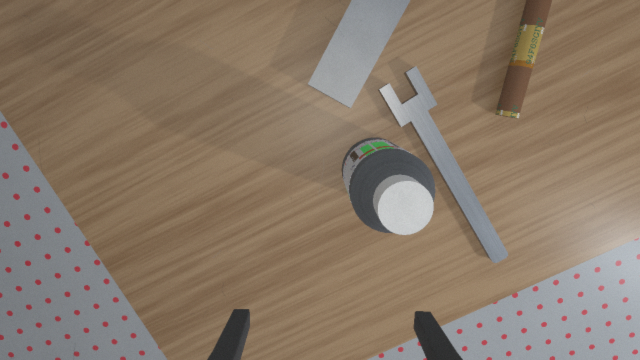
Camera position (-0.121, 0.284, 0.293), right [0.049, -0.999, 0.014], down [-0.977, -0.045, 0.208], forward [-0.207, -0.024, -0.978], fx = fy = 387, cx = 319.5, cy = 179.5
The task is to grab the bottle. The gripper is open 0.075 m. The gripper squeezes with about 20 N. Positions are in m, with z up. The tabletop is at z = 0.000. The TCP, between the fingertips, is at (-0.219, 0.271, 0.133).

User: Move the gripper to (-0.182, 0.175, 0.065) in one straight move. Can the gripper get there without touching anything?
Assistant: No.

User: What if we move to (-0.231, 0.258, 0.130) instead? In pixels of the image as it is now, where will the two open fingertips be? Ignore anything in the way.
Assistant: (279, 337) and (438, 338)
